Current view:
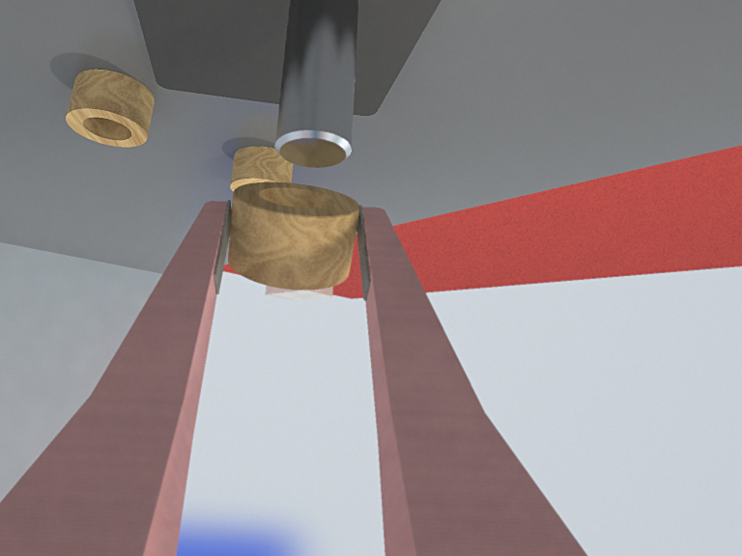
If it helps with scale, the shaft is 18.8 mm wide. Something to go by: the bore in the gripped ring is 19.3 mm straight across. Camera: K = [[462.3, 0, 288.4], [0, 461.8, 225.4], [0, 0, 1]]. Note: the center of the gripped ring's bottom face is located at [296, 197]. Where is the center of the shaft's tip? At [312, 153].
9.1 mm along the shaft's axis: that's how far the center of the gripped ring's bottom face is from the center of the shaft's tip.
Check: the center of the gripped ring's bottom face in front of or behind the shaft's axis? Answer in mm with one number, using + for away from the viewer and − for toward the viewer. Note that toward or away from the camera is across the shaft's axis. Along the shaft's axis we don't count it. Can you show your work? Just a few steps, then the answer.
Leading end at [296, 197], shaft at [312, 153]
Gap along the axis ≈ 9.1 mm
Pushed straight on, it lands at [299, 164]
Its miss has a component of 11.3 px away from the viewer
Scale that way ≈ 1.71 px/mm
Offset = 11.3 / 1.71 = 6.6 mm
Final answer: 6.6
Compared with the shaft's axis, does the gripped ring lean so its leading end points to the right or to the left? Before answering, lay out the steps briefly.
Leading end at [296, 197]
10 mm back along its center line: [292, 234]
If it were straight, that would be at [293, 235]
The difference has a component of 1.8 px to the left
At about 3.95 px/mm, that's 1.8 / 3.95 = 0.5 mm
Its back end leans asin(0.5 / 10) = 3° that way, so its leading end points to the right
Final answer: right
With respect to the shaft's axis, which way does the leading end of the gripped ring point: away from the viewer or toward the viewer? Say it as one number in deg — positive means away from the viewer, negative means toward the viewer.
-35
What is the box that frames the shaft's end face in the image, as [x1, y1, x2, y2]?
[279, 137, 345, 167]
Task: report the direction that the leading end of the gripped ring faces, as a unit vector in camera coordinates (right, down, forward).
[0.11, -0.95, -0.31]
